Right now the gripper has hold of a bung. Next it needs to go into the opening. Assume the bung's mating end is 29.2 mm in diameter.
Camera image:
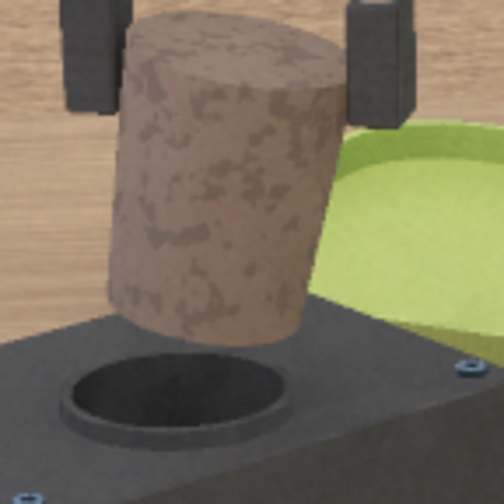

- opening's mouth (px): [178, 389]
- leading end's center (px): [204, 306]
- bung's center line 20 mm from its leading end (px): [224, 169]
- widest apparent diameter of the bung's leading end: 196 px
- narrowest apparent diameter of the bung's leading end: 72 px
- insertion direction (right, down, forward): [0.01, 0.92, 0.40]
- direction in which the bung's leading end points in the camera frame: [-0.17, 0.89, 0.43]
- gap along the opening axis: 12 mm
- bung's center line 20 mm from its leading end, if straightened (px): [197, 165]
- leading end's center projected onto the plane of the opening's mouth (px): [207, 387]
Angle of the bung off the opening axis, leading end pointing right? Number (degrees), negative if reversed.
-10
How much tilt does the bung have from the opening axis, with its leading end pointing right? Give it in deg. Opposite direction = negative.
-10
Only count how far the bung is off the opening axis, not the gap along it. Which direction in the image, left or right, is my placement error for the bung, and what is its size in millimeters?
Right, 4 mm
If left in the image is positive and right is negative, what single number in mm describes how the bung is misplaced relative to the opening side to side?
-4 mm
